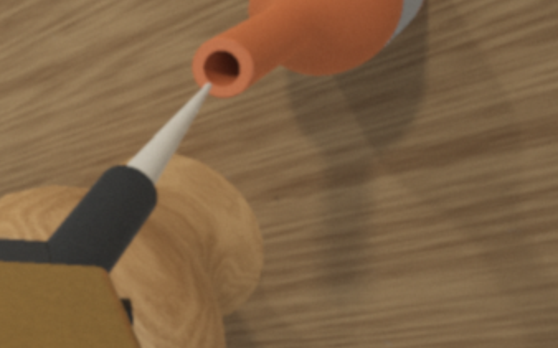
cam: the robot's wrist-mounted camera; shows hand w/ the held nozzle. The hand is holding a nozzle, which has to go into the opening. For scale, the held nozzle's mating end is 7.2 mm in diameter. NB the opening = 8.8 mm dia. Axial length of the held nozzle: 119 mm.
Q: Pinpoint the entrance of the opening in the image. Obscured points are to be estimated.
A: [221, 68]
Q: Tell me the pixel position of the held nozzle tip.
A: [208, 86]
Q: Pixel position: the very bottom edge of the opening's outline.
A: [219, 86]
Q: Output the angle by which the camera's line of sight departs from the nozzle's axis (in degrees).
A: 28
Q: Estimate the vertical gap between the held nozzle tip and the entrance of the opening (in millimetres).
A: 6.9
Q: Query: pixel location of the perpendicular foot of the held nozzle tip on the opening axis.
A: [210, 75]
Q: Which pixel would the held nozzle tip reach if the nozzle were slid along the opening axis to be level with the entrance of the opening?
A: [219, 79]
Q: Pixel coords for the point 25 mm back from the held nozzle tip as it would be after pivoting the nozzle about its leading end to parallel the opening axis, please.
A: [164, 114]
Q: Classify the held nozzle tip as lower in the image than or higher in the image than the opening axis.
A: Lower
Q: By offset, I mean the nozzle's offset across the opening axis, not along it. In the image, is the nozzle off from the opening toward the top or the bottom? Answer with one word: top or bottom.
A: bottom
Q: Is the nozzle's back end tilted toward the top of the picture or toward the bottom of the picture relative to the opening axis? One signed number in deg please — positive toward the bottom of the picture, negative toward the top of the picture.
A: +8
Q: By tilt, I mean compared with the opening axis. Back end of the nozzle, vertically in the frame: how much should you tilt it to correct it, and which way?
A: 8°, up
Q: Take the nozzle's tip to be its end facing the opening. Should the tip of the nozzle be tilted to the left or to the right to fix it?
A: The tip should be tilted to the right.
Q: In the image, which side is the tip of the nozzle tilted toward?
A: Left
